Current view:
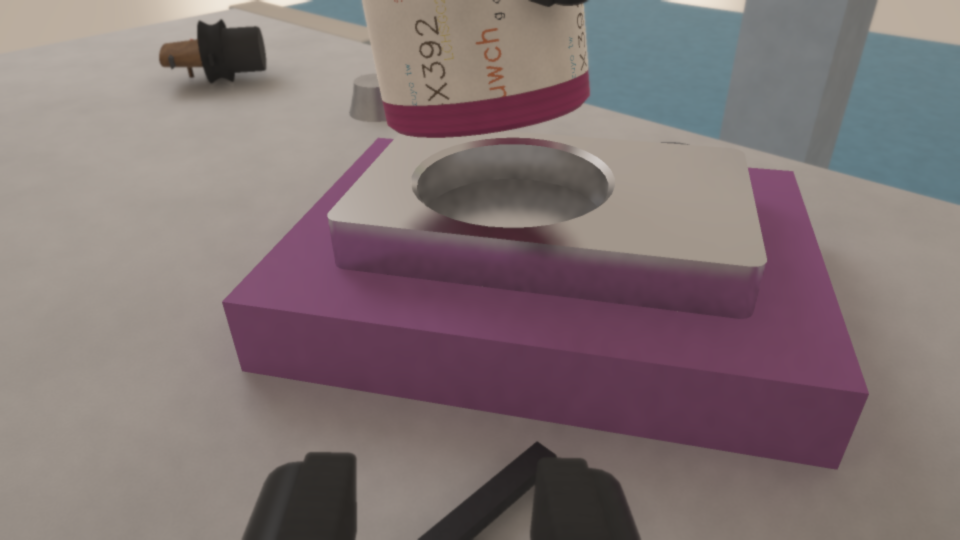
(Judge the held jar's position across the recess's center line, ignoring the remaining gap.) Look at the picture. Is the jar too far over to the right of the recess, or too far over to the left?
left
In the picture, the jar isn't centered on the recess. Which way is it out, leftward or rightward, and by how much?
Leftward, 8.0 mm
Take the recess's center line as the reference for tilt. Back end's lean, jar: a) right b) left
b
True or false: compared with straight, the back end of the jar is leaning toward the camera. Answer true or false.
false
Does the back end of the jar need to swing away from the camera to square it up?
No
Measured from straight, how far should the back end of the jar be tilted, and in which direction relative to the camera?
9°, toward the camera
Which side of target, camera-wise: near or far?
Near.
